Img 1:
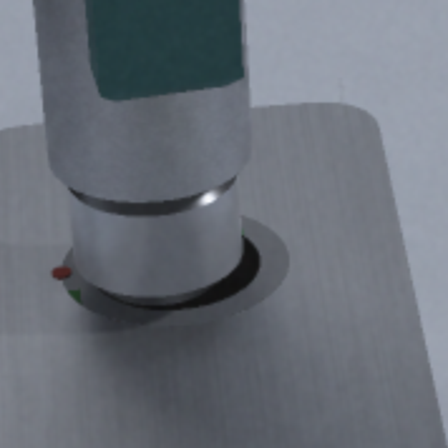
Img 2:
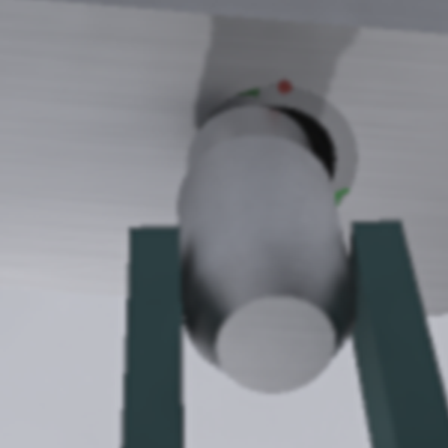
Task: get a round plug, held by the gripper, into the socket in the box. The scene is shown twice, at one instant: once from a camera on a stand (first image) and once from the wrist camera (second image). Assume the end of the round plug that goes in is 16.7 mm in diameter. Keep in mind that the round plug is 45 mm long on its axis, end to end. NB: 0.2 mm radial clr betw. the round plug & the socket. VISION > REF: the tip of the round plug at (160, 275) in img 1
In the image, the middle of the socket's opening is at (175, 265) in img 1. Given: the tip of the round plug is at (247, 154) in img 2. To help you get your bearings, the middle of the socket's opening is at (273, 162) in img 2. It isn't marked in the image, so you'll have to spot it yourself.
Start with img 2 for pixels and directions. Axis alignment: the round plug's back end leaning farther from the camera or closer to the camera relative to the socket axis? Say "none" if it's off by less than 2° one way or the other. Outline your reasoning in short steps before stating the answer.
Tip at (247, 154)
30 mm back along its center line: (265, 272)
If it were straight, that would be at (261, 272)
The difference has a component of 0.4 px farther from the camera
At about 7.19 px/mm, that's 0.4 / 7.19 = 0.1 mm
Its back end leans asin(0.1 / 30) = 0° that way
=> none
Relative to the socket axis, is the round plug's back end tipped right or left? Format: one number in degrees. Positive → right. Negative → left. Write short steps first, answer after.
Tip at (247, 154)
30 mm back along its center line: (265, 272)
If it were straight, that would be at (261, 272)
The difference has a component of 3.4 px right
At about 8.49 px/mm, that's 3.4 / 8.49 = 0.4 mm
Its back end leans asin(0.4 / 30) = 1° that way, so its tip points left
=> 1
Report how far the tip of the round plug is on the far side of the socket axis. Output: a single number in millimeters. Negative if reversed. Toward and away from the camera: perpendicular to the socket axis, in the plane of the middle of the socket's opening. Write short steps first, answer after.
Img 2: tip at (247, 154), socket at (273, 162)
Img 1: tip at (160, 275), socket at (175, 265)
Let g be the gap along the axis, d the offset away from img 2's camera, and s the offset to the right in img 2
s ≈ -3.3 mm
In img 2 it looks -1.6 mm out along the axis: 0.47 g + 0.88 d + 0.01 s = -1.6
In img 1 it looks -0.8 mm out along the axis: 0.86 g + 0.13 d + 0.5 s = -0.8
Solving: g = 1.4 mm, d = -2.5 mm
=> -2.5
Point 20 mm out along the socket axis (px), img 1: (162, 90)
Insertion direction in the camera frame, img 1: [0.05, 0.83, 0.56]
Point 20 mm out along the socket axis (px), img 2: (284, 237)
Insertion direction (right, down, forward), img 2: [-0.03, -0.53, 0.85]
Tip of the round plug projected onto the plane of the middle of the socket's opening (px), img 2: (247, 149)
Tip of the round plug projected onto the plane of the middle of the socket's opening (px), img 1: (160, 286)
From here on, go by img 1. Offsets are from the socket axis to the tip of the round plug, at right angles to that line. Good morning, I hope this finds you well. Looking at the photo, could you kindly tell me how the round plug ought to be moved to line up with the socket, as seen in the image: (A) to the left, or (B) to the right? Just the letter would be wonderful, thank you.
B
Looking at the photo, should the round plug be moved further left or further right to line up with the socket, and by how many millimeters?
Further right, 1.6 mm
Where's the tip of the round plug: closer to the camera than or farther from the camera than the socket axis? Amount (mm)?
Closer, 3.8 mm
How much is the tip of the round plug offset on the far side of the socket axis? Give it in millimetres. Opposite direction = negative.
-3.8
